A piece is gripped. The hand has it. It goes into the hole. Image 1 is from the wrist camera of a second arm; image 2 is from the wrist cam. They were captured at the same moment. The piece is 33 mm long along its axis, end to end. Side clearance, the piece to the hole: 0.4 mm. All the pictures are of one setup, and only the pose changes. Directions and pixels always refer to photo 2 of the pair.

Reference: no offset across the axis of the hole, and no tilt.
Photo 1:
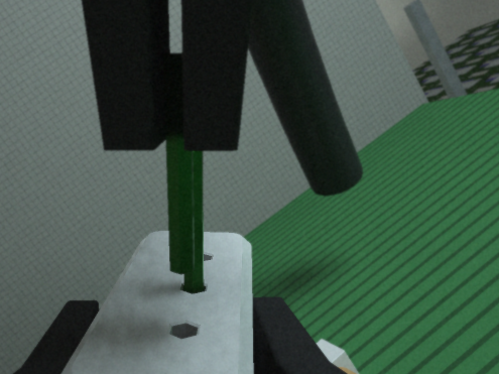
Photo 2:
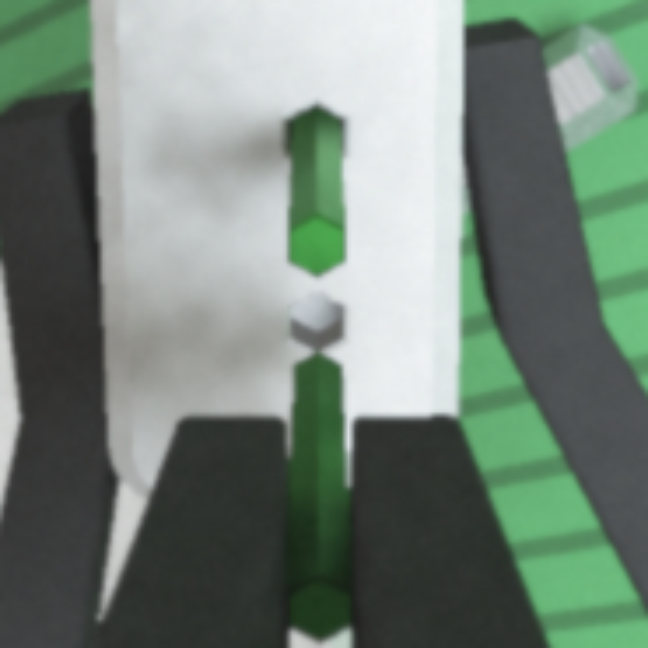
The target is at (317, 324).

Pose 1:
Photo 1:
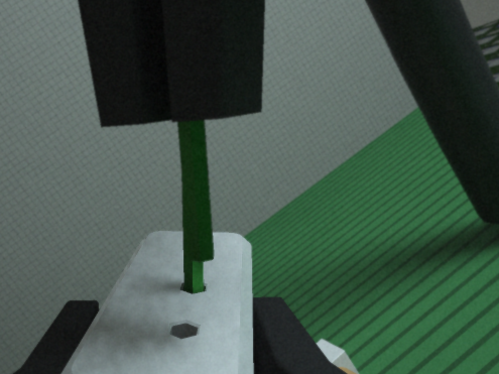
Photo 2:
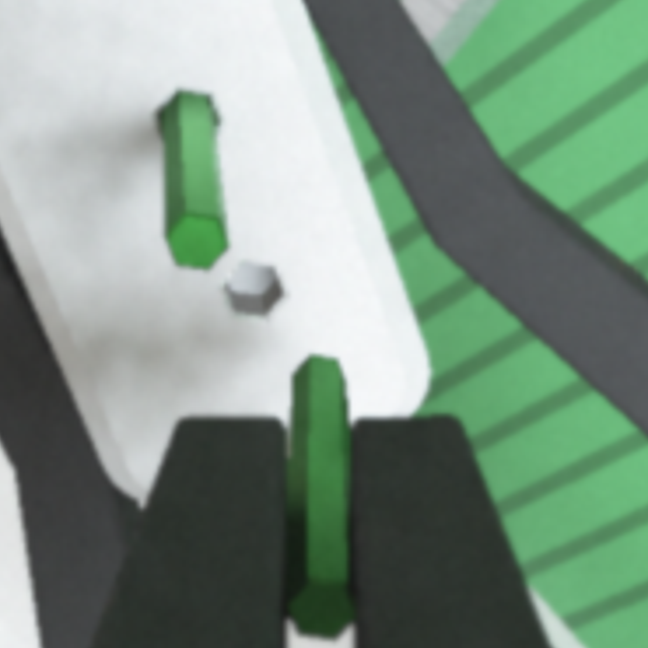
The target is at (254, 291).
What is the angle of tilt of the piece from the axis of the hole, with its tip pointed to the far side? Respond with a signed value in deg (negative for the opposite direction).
+3

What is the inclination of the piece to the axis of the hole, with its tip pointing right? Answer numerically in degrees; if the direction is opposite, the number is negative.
+5

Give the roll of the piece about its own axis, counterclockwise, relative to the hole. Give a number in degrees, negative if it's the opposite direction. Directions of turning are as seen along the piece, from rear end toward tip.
+1

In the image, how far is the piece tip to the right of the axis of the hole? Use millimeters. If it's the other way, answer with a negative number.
+3.7

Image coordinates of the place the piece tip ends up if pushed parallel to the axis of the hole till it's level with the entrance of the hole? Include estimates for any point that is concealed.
(303, 303)

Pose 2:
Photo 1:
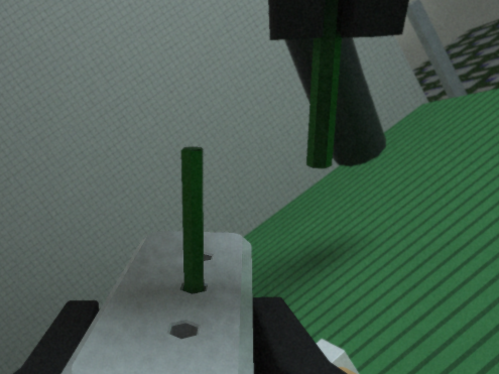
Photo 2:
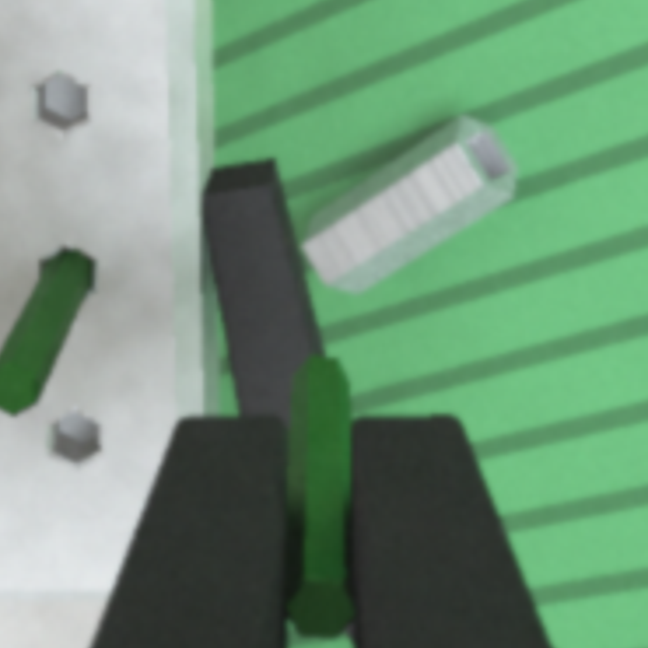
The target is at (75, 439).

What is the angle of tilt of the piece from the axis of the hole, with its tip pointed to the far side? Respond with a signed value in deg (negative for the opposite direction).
-1

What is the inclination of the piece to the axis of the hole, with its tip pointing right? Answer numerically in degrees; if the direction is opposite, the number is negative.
0

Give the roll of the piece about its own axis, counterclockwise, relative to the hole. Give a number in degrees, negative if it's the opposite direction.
+24

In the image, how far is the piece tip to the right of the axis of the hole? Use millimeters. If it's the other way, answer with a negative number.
+18.6

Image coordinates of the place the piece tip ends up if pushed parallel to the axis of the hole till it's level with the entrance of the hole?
(320, 278)
